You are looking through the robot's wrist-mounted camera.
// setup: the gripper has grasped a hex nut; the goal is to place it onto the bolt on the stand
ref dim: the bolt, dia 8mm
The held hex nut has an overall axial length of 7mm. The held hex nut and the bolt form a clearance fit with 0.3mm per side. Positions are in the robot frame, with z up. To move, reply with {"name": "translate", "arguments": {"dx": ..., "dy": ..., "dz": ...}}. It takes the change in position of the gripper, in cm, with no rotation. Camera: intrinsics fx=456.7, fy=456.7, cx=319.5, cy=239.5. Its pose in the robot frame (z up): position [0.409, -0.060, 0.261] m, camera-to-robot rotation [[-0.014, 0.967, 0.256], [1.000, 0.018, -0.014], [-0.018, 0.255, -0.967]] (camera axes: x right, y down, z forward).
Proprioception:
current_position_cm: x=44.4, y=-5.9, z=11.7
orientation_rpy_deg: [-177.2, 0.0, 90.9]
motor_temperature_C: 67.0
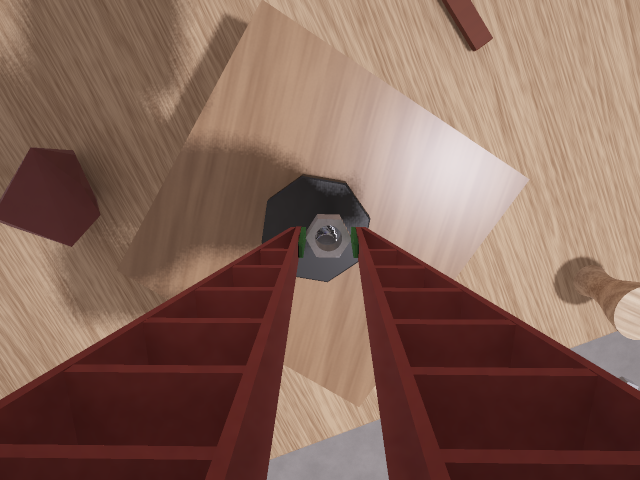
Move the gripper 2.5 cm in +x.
{"name": "translate", "arguments": {"dx": 2.5, "dy": 0.0, "dz": 0.0}}

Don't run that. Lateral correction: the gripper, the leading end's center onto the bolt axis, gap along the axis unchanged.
{"name": "translate", "arguments": {"dx": 0.5, "dy": 0.0, "dz": 0.0}}
